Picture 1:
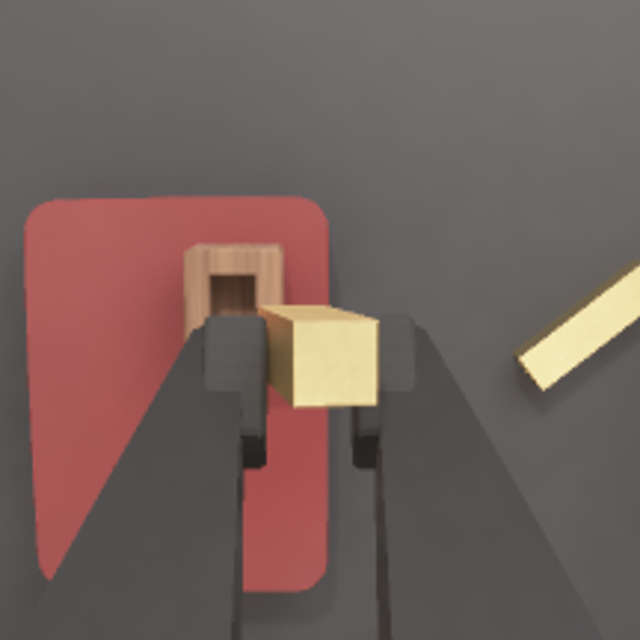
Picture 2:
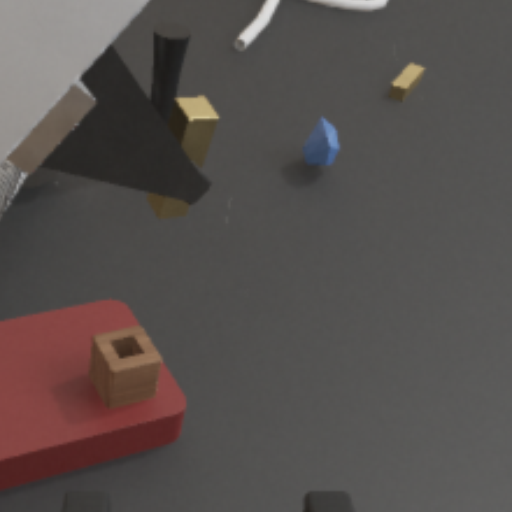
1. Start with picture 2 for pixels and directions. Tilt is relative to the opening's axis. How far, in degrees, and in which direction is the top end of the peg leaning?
7° to the right
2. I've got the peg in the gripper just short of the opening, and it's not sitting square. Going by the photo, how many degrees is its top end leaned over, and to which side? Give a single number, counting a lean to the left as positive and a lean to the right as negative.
-7°
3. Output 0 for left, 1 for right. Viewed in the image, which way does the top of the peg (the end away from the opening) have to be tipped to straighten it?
0
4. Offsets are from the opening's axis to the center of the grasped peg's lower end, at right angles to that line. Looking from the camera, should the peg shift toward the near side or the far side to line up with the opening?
Far side
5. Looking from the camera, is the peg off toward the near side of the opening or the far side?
Near side
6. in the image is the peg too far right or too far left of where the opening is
too far right
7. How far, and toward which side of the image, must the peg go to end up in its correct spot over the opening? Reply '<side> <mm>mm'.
left 5mm
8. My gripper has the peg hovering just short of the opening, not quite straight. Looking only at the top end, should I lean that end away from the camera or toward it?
Away from the camera.
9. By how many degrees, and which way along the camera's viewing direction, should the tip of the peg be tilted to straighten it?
6° toward the camera
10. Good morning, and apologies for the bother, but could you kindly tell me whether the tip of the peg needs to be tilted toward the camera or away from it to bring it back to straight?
Toward
